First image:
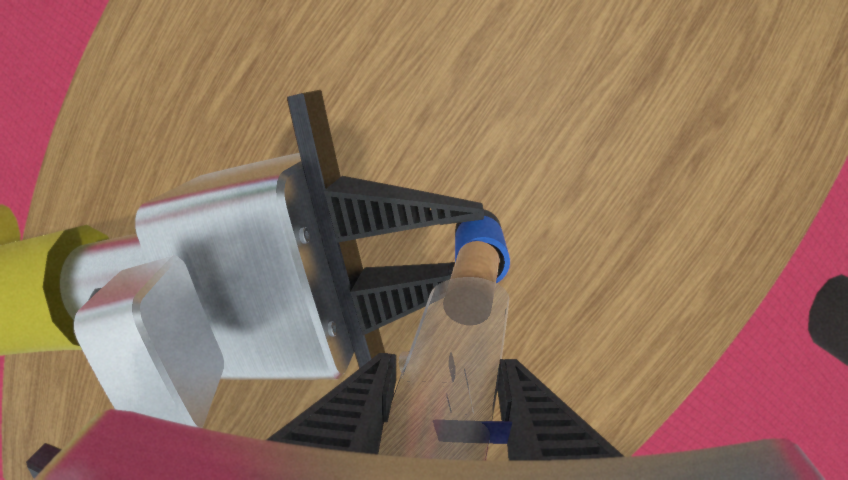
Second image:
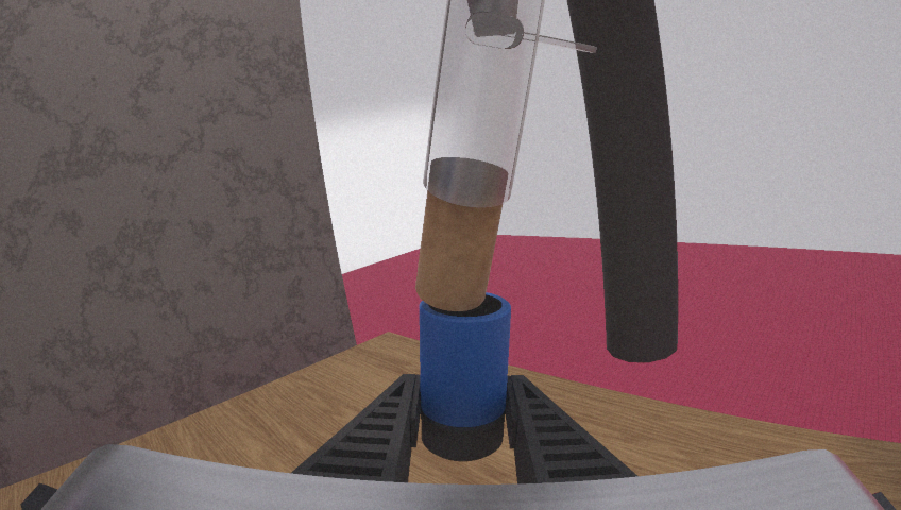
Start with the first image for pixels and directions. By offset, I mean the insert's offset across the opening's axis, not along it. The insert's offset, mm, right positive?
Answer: -1.1 mm
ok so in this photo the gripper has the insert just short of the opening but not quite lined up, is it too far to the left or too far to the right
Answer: too far to the left
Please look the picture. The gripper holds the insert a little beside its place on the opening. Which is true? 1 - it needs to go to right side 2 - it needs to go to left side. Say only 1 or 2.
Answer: 1
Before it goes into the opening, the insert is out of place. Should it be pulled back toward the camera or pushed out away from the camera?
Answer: Pushed out
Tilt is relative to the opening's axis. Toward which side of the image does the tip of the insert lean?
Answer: Right
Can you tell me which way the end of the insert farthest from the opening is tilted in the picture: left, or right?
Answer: Left
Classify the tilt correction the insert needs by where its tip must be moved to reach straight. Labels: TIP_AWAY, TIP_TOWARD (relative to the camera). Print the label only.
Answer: TIP_AWAY
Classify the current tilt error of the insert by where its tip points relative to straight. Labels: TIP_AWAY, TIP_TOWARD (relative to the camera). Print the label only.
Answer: TIP_TOWARD
